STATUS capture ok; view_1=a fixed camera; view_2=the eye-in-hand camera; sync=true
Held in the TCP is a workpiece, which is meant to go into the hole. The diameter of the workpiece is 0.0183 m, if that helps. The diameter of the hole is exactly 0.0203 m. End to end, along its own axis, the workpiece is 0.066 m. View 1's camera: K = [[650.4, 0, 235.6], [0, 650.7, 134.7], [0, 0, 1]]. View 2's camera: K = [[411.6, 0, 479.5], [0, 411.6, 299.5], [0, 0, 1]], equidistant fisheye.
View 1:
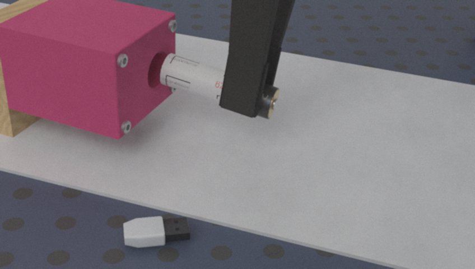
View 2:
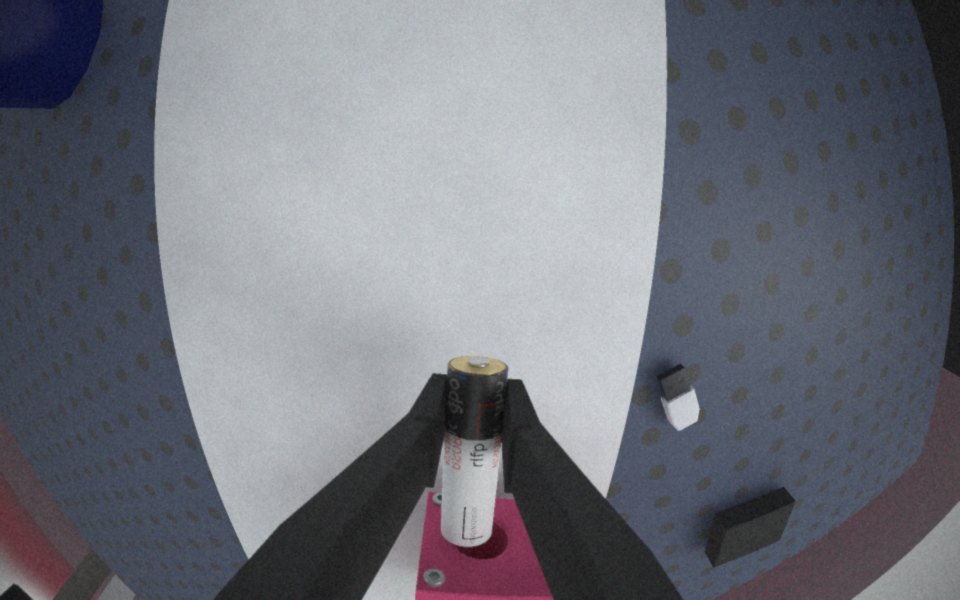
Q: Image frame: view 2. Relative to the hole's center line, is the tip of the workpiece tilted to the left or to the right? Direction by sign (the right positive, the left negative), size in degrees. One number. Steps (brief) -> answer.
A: Tip at [466, 530]
50 mm back along its center line: [474, 409]
If it were straight, that would be at [485, 420]
The difference has a component of 12.9 px to the left
At about 3.3 px/mm, that's 12.9 / 3.3 = 3.9 mm
Its back end leans asin(3.9 / 50) = 4° that way, so its tip points to the right
Final answer: +4
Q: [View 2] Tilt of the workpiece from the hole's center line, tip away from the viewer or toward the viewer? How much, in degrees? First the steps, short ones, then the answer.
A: Tip at [466, 530]
50 mm back along its center line: [474, 409]
If it were straight, that would be at [485, 420]
The difference has a component of 9.9 px away from the viewer
At about 1.75 px/mm, that's 9.9 / 1.75 = 5.7 mm
Its back end leans asin(5.7 / 50) = 7° that way, so its tip points toward the viewer
Final answer: 7° toward
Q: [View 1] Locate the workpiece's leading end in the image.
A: [166, 68]
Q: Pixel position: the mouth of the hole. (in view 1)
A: [158, 71]
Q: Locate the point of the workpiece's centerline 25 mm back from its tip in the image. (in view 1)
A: [206, 81]
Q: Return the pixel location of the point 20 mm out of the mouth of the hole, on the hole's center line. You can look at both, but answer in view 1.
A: [189, 78]
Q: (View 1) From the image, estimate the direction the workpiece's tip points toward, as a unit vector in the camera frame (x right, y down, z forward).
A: [-0.93, -0.32, 0.21]
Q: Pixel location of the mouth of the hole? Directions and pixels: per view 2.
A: [481, 536]
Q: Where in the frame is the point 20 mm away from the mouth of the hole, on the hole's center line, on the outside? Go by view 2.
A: [489, 499]
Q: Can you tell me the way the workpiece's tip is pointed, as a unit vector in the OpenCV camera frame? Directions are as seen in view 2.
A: [-0.07, 0.98, 0.17]
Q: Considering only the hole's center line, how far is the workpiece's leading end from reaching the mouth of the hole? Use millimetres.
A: 2.2 mm
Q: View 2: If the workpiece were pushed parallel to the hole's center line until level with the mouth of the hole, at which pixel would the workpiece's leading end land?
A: [465, 534]
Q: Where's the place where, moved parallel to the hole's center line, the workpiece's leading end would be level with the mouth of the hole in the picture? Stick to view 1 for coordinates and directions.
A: [163, 67]
